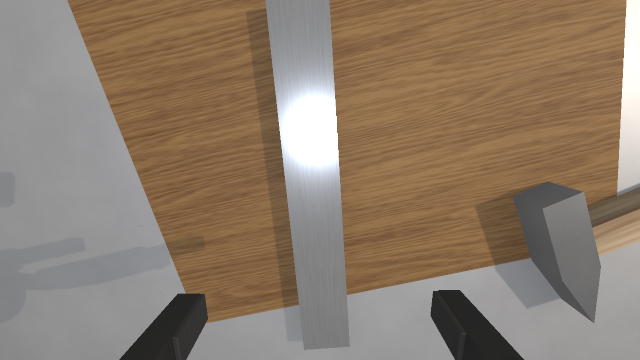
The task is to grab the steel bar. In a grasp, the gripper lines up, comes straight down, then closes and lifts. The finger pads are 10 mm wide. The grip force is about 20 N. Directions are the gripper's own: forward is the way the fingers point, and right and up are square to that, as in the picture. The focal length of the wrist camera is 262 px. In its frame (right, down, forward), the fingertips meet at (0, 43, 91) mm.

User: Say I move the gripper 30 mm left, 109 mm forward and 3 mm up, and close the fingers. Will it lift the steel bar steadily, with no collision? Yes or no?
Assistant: No

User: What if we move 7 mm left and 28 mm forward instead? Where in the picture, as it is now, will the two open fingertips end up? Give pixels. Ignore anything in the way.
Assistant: (215, 262) and (388, 260)

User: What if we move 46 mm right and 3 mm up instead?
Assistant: (340, 296) and (564, 293)
